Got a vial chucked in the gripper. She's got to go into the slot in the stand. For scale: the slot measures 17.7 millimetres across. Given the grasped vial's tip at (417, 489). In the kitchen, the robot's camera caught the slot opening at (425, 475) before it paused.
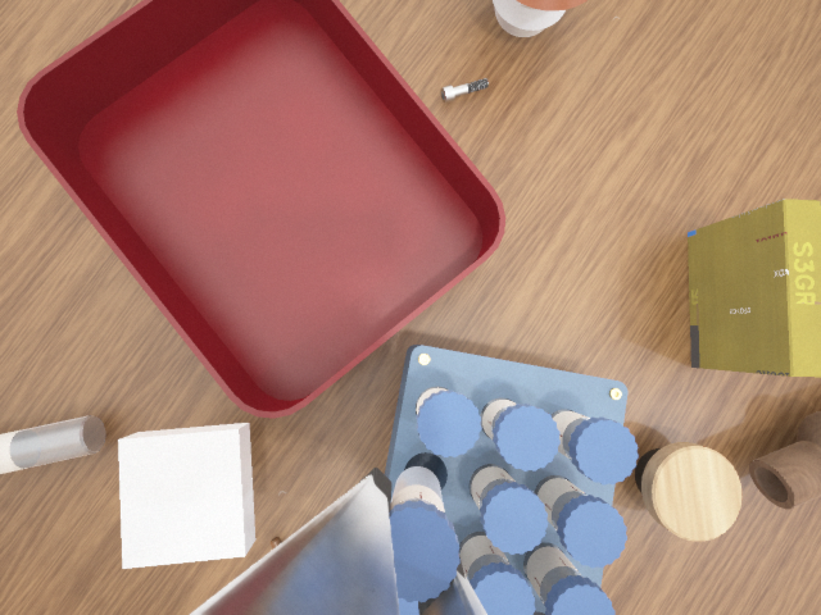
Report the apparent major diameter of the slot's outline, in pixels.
45 px
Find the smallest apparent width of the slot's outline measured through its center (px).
44 px
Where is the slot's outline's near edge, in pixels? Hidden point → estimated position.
(419, 453)
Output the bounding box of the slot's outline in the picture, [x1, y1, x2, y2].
[403, 452, 447, 497]
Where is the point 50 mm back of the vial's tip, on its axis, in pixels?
(415, 537)
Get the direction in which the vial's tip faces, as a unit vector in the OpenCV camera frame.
[0.04, 0.15, 0.99]
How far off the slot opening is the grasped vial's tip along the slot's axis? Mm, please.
11 mm
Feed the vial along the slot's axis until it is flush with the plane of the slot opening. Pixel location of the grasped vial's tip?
(415, 480)
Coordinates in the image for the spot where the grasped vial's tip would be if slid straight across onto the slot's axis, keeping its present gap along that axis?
(428, 484)
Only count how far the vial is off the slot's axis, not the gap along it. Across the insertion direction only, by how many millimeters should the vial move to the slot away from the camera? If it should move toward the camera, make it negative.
-1 mm
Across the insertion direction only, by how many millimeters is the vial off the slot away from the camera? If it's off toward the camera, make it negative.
+1 mm
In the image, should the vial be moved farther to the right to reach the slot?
Yes
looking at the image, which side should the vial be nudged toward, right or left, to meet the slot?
right
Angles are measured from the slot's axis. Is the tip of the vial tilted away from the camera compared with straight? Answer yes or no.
yes
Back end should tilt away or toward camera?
away
